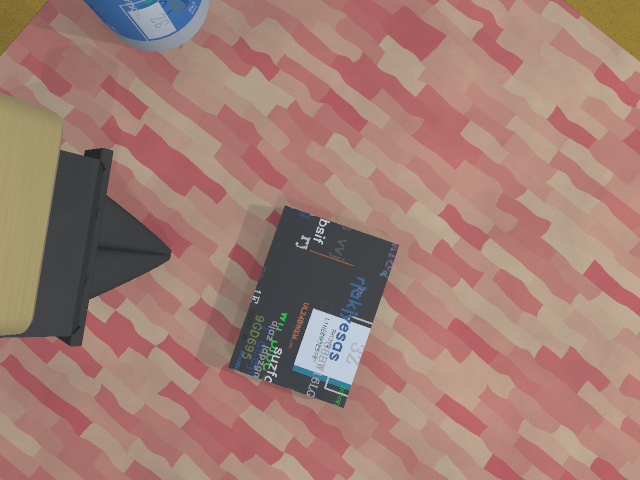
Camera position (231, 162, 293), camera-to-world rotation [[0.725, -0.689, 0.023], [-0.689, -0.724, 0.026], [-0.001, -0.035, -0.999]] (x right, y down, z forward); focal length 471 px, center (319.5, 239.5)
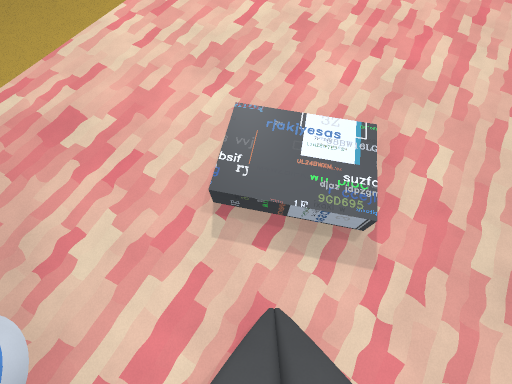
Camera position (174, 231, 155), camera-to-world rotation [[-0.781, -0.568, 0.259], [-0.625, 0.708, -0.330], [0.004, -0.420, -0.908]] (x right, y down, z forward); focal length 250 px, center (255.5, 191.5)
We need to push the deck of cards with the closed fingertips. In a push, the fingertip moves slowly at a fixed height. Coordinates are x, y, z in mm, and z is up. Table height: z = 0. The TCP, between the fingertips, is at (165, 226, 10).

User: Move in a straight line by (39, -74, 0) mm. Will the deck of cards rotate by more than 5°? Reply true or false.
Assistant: false
